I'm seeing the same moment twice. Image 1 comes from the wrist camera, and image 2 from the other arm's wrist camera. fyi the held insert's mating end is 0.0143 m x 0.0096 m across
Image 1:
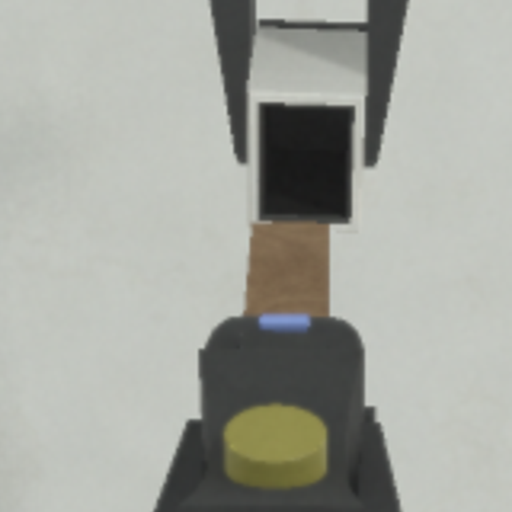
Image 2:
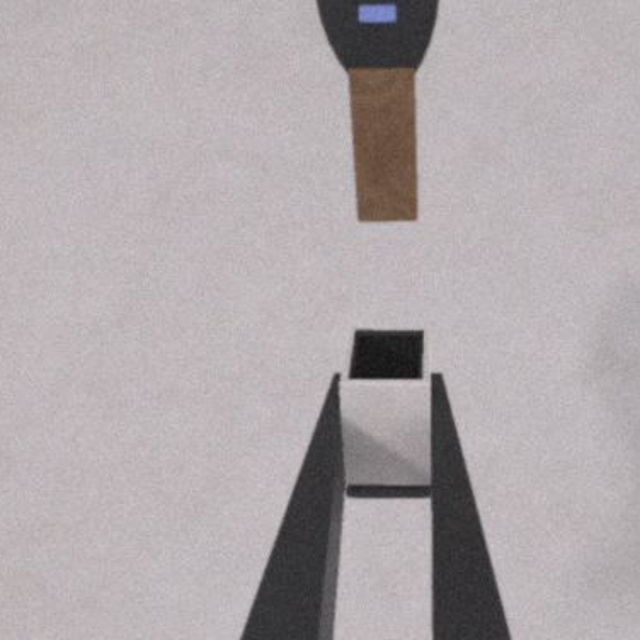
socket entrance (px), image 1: (305, 164)
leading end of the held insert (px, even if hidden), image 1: (291, 272)
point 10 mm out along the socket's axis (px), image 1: (302, 199)
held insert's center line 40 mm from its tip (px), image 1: (283, 453)
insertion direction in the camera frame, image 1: [0.00, -0.62, 0.79]
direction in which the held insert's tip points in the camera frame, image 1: [-0.02, -0.59, 0.81]
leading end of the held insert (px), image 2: (388, 204)
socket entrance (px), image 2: (387, 353)
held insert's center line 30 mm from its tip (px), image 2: (380, 9)
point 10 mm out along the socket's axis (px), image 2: (386, 304)
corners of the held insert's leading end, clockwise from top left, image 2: (363, 189), (416, 188), (416, 221), (359, 222)
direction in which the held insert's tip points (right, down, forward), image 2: [0.02, 0.81, 0.58]
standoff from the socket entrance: 27.9 mm
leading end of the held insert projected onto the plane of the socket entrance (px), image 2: (392, 351)
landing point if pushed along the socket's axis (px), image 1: (299, 170)
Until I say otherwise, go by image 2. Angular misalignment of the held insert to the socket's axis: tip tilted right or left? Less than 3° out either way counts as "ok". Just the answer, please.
ok
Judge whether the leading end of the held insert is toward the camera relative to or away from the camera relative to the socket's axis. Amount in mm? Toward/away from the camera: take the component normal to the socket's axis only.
away, 0.8 mm
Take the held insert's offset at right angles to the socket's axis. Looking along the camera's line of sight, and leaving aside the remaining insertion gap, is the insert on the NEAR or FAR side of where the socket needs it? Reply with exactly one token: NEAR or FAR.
FAR
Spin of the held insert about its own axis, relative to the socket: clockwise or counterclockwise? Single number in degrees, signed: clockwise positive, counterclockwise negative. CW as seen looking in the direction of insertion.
-0.9
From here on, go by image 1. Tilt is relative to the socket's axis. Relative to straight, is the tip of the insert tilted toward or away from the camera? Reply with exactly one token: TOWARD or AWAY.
AWAY
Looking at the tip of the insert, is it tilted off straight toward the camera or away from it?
Away
